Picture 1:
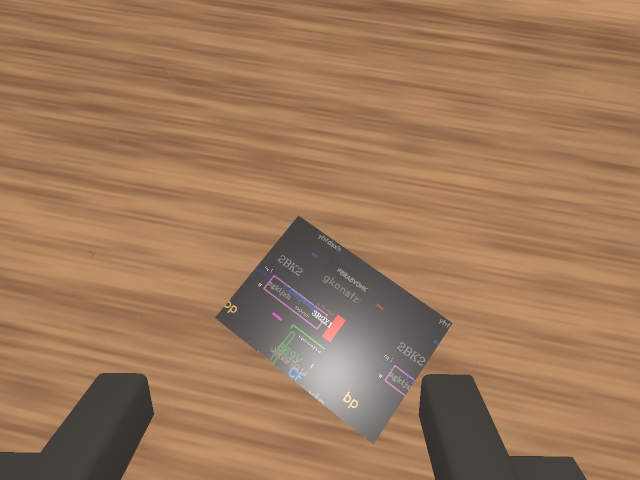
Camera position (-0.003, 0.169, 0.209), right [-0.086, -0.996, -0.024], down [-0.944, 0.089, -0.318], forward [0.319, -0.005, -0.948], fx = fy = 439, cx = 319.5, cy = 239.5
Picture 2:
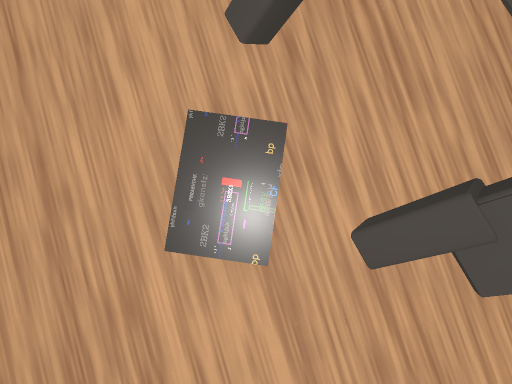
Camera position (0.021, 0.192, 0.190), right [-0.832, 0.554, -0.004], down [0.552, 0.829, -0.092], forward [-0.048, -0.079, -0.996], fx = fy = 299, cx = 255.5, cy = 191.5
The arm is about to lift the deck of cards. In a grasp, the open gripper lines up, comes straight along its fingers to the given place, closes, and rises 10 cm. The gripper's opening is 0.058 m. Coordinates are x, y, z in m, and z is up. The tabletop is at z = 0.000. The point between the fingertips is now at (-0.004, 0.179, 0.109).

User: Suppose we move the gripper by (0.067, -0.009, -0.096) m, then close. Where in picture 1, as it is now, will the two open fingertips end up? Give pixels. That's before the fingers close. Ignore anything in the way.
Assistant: (254, 240) and (377, 239)

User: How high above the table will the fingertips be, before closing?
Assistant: 0.013 m

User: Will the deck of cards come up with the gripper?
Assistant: No.
